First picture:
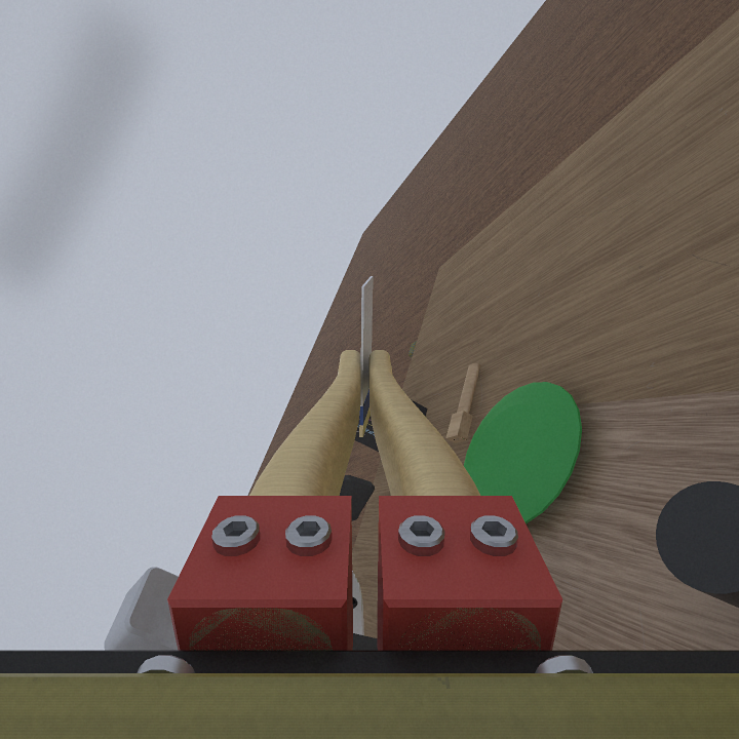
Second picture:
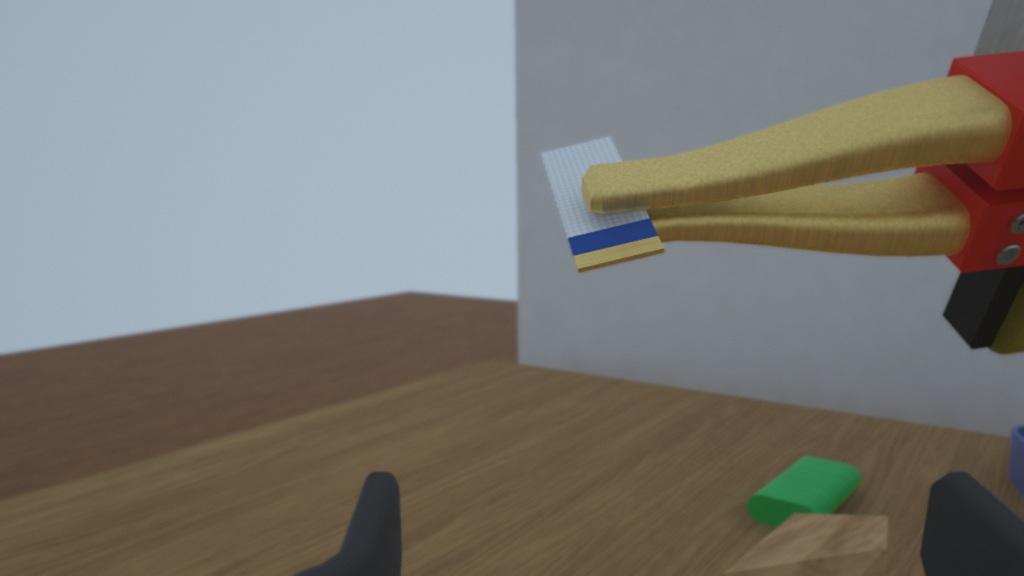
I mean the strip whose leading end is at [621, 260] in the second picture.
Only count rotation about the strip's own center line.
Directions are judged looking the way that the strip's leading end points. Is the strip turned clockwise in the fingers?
yes
